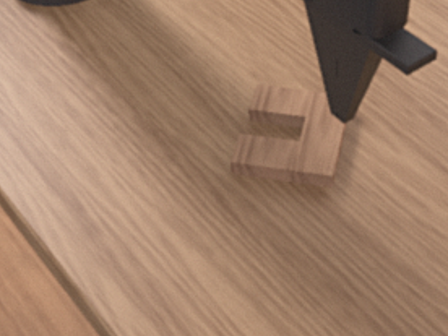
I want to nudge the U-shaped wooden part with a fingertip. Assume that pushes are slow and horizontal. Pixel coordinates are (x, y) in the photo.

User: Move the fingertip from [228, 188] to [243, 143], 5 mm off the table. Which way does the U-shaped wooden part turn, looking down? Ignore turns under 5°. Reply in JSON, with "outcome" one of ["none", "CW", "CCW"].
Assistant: {"outcome": "CW"}
